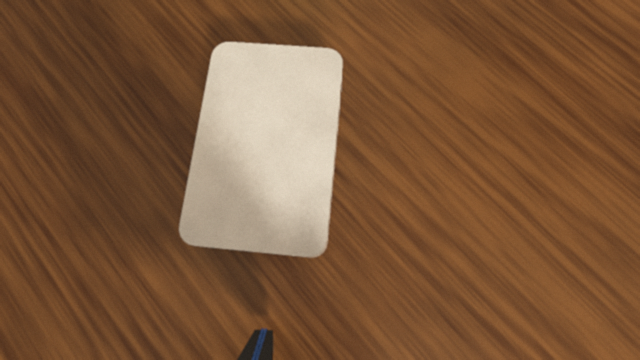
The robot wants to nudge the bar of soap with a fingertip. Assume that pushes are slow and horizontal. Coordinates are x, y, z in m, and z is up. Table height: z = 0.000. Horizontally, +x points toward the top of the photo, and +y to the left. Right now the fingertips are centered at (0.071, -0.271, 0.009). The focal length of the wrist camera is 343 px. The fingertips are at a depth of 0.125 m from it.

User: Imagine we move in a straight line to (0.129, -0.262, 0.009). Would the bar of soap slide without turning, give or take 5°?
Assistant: No.

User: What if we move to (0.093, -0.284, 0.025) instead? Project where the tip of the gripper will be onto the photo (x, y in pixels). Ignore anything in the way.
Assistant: (296, 276)

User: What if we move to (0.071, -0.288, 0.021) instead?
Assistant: (306, 344)

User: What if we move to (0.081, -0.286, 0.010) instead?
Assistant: (304, 308)
